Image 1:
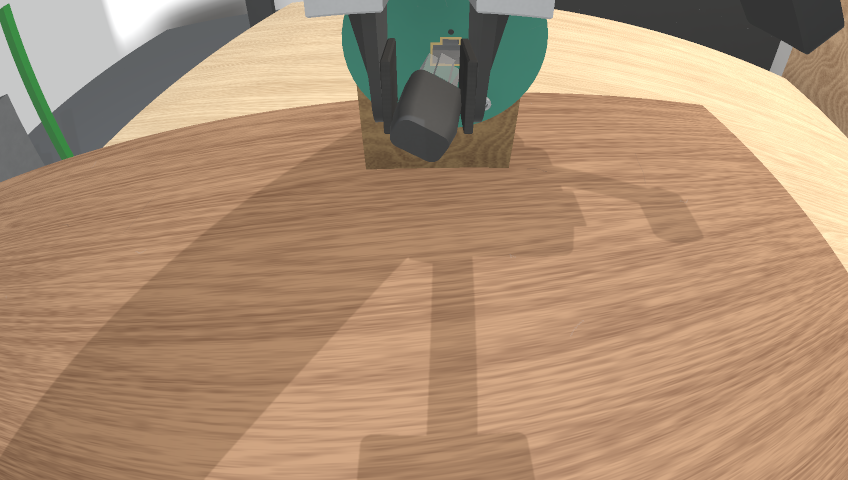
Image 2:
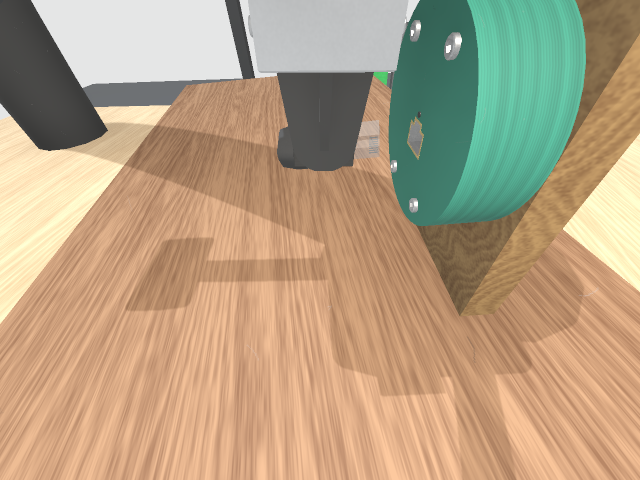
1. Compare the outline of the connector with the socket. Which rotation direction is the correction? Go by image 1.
Counterclockwise
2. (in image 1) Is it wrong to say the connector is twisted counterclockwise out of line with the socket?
Yes
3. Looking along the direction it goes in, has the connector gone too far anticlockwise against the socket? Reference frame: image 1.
No
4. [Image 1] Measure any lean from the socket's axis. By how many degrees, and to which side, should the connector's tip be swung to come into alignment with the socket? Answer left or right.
13 degrees, left
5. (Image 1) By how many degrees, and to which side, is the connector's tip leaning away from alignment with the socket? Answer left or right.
13 degrees, right
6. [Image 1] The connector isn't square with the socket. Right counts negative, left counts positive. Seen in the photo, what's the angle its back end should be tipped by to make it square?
-13°
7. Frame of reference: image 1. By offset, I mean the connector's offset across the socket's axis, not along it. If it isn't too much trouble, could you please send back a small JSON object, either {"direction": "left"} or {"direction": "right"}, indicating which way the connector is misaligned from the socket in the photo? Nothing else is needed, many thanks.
{"direction": "left"}
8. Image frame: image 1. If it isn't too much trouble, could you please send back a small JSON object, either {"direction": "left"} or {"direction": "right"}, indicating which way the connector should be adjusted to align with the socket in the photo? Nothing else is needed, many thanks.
{"direction": "right"}
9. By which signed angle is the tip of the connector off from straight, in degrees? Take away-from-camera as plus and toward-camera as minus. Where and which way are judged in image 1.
-4°
